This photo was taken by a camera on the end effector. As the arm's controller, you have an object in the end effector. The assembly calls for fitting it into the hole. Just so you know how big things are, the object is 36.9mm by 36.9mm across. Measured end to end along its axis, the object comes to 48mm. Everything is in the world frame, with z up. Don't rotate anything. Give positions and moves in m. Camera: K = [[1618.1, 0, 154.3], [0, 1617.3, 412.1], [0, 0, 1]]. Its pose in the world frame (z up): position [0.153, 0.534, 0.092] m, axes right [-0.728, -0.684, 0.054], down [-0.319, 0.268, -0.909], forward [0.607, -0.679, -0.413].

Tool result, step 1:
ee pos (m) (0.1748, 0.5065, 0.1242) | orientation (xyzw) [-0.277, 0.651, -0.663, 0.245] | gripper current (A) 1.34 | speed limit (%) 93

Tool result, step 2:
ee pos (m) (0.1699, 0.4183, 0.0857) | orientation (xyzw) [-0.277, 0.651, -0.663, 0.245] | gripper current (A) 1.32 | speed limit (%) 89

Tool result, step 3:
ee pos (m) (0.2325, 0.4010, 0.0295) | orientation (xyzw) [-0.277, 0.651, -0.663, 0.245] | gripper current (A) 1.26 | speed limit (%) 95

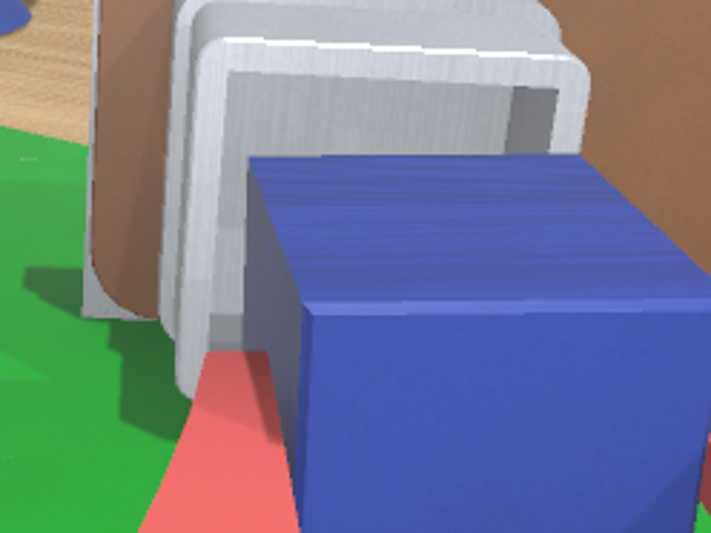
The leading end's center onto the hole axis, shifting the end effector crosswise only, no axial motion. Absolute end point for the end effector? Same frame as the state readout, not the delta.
(0.2333, 0.4017, 0.0322)
